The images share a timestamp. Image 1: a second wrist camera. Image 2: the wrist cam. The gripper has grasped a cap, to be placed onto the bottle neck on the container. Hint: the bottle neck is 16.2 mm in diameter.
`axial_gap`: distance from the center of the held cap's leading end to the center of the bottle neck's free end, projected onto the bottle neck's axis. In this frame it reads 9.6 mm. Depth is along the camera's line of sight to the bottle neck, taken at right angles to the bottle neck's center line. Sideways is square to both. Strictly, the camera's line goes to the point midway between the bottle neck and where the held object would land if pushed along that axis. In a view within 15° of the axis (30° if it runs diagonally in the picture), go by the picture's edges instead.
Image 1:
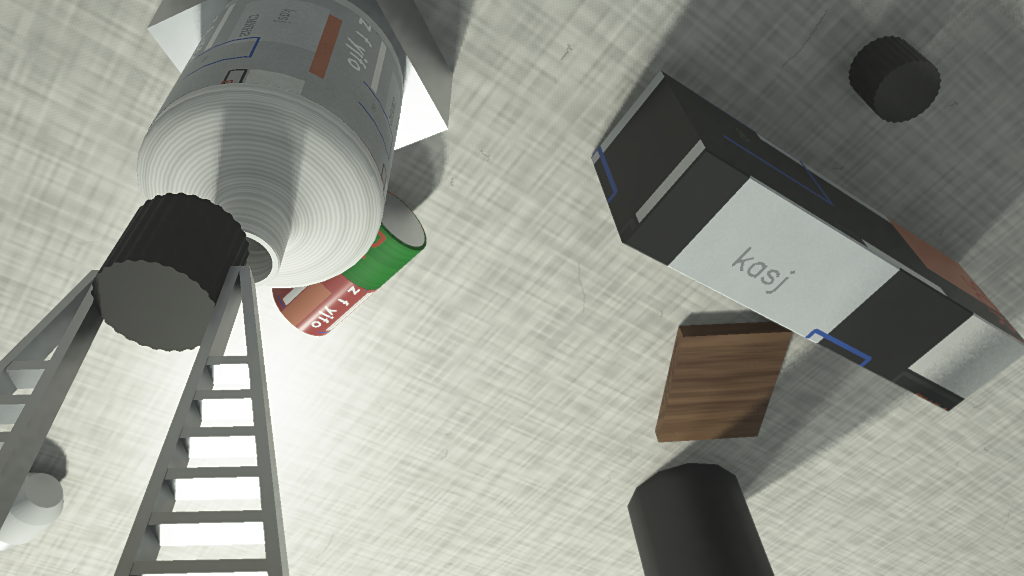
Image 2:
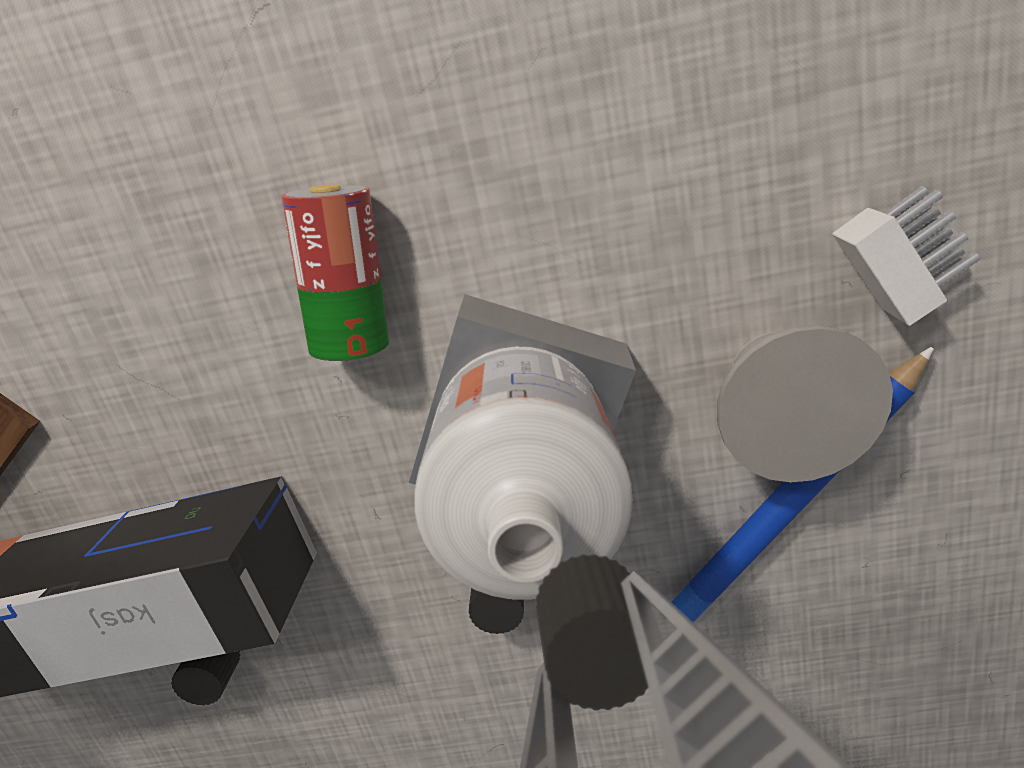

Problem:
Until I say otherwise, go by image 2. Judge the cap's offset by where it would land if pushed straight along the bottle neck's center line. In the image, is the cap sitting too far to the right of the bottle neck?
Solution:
Yes

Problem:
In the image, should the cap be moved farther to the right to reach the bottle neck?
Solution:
No

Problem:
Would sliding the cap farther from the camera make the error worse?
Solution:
Yes

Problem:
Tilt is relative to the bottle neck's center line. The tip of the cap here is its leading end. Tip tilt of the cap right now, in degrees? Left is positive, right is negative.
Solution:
+3°

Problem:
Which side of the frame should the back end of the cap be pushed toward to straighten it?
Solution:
Left
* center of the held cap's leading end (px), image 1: [192, 239]
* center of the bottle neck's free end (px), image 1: [239, 259]
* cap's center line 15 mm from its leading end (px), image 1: [163, 293]
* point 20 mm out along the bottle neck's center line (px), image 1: [214, 329]
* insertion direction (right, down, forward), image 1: [-0.01, -0.67, 0.74]
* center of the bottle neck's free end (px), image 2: [525, 551]
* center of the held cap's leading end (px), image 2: [587, 600]
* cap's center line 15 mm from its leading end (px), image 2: [600, 647]
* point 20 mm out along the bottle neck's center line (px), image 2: [528, 607]
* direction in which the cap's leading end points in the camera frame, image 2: [-0.04, -0.26, 0.96]
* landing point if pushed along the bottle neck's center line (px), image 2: [582, 574]
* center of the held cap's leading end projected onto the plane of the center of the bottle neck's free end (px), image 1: [205, 208]

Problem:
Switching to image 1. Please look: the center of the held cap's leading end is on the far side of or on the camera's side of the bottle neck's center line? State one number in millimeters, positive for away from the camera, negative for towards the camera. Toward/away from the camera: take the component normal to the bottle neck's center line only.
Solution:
-10

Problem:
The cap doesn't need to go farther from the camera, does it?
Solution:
Yes, it does.
